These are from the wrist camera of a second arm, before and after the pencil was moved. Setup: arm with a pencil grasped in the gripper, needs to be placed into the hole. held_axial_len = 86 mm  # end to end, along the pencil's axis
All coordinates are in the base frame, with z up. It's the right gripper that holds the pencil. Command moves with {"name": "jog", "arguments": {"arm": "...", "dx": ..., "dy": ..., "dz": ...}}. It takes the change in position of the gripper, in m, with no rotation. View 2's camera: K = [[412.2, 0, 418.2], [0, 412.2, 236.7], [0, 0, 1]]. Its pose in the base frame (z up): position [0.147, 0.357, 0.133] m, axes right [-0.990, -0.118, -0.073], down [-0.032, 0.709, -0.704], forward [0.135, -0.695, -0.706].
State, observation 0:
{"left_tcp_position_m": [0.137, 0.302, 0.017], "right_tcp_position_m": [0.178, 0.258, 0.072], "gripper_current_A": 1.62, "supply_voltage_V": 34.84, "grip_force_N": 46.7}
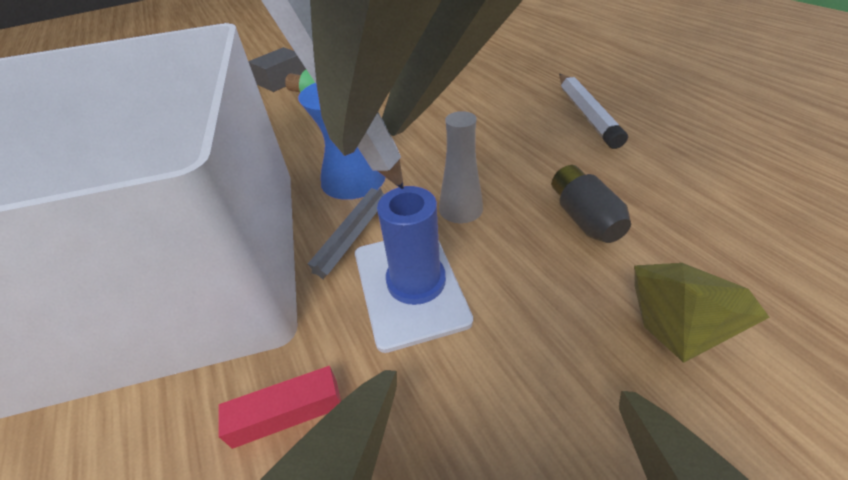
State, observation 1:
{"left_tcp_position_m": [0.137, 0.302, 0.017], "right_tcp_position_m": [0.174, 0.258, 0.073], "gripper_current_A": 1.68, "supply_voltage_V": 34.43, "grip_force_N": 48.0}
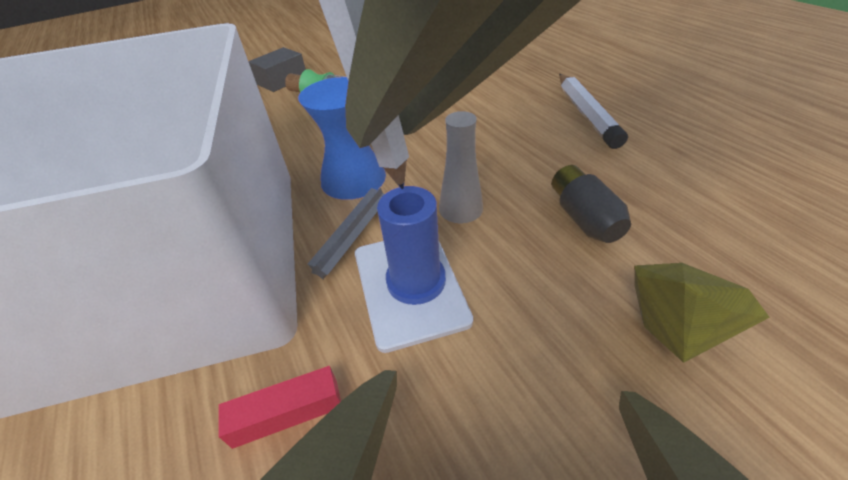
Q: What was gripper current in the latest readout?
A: 1.68 A
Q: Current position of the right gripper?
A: [0.174, 0.258, 0.073]
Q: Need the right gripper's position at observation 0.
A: [0.178, 0.258, 0.072]
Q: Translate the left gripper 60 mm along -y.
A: {"name": "jog", "arguments": {"arm": "left", "dx": 0.000, "dy": -0.060, "dz": 0.000}}
